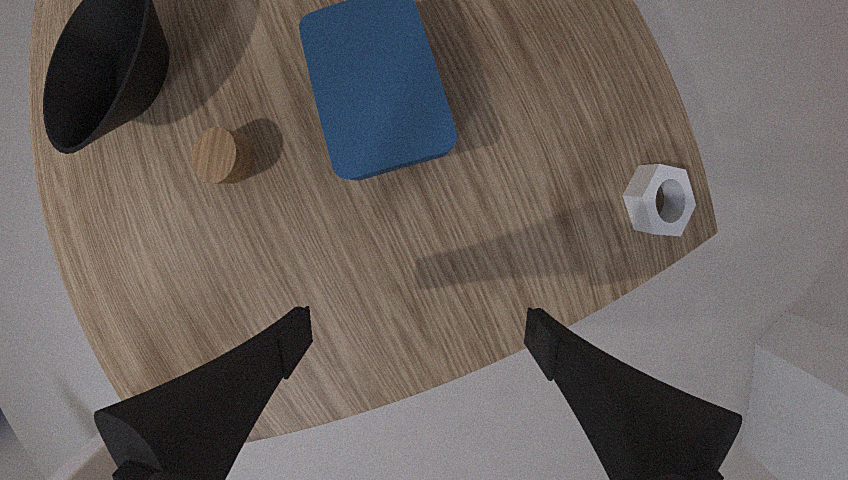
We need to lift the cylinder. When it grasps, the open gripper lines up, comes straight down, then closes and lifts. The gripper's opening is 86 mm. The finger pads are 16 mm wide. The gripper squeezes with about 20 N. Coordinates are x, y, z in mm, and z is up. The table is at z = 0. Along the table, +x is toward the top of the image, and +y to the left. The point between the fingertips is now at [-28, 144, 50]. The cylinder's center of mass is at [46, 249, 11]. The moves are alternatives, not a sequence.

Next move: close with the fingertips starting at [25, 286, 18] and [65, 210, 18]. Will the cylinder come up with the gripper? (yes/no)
yes

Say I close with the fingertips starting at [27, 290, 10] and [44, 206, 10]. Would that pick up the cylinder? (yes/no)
yes

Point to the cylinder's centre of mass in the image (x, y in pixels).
[223, 156]

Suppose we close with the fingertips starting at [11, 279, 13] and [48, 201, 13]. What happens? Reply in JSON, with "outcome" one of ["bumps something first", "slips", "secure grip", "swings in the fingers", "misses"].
{"outcome": "slips"}

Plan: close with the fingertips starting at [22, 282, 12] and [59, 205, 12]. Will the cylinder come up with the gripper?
Yes

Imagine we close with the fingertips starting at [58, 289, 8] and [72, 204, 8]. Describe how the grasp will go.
A finger catches its edge, and pushes it aside.

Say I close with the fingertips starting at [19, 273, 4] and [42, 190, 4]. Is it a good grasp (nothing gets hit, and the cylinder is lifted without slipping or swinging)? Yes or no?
No

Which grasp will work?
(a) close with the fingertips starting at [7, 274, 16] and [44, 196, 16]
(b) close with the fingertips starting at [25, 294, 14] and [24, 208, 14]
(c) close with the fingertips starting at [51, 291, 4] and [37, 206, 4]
(c)

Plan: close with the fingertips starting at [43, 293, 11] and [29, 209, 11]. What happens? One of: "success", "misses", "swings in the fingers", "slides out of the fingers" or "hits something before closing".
success

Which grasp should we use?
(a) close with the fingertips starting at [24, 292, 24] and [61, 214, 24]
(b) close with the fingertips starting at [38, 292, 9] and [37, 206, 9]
(b)

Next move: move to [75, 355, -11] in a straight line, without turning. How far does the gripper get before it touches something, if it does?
About 154 mm

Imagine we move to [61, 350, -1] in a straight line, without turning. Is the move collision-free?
No
